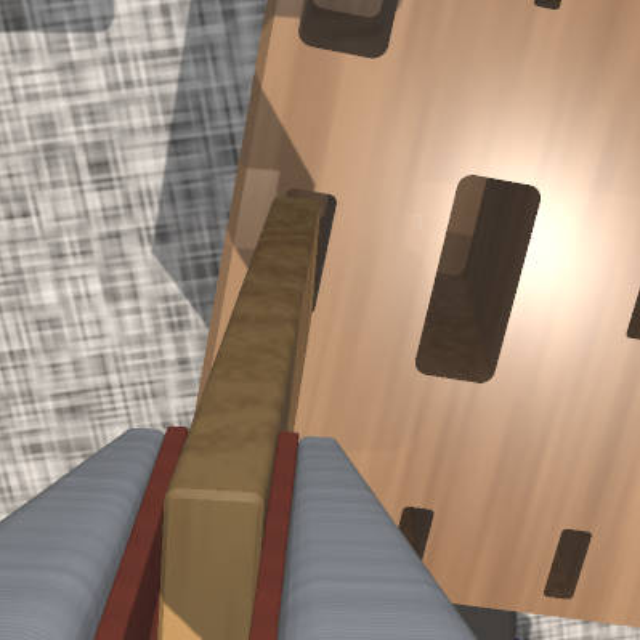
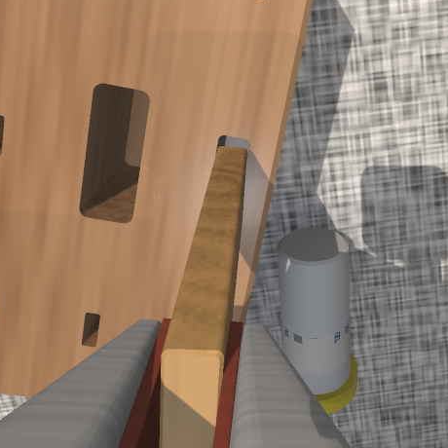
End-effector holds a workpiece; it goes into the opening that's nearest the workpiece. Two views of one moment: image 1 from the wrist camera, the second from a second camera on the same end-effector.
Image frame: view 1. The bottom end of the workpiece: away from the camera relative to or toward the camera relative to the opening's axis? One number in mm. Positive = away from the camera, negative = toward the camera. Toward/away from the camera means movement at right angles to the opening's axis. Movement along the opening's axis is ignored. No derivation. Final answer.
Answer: -0.5
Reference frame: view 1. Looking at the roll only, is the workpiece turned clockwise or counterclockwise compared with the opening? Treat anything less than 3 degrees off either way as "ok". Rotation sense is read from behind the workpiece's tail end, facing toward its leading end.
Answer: Counterclockwise
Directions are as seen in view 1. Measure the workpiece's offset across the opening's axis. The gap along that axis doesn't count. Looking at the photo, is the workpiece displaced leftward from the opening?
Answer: Yes
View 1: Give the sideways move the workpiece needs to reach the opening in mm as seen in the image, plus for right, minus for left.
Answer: +1.1 mm
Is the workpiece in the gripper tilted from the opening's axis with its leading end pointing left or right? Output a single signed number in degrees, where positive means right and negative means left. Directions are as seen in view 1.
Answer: 2
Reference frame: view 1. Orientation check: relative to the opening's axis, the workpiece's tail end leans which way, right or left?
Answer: Left
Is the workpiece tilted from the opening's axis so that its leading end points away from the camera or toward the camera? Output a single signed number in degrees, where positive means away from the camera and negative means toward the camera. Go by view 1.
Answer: 3
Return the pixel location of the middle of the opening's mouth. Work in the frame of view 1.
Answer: (300, 252)
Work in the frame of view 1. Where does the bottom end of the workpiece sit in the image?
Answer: (292, 260)
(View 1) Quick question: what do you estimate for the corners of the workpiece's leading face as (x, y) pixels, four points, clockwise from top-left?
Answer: (275, 198), (317, 201), (308, 320), (267, 317)
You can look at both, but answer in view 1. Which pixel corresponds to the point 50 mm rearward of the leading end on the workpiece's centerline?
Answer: (237, 490)
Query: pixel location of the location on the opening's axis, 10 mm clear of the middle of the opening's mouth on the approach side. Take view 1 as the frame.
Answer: (296, 284)
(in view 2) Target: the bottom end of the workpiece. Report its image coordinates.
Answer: (230, 184)
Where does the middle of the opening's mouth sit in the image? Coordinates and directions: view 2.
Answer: (227, 175)
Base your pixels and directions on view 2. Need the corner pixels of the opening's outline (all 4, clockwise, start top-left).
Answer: (219, 134), (250, 140), (236, 215), (205, 210)
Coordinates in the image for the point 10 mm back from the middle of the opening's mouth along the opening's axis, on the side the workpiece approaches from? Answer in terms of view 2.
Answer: (223, 192)
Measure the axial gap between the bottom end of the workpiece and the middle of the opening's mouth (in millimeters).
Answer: 3.8 mm
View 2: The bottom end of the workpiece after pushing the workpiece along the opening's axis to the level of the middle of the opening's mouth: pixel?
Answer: (231, 178)
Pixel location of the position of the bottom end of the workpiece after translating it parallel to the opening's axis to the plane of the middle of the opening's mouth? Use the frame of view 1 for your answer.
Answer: (294, 248)
